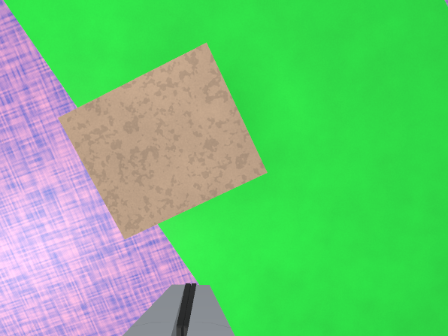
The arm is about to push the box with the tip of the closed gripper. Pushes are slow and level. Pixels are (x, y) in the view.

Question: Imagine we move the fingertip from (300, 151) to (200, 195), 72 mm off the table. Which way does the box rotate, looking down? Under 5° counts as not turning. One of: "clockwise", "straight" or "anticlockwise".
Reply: clockwise
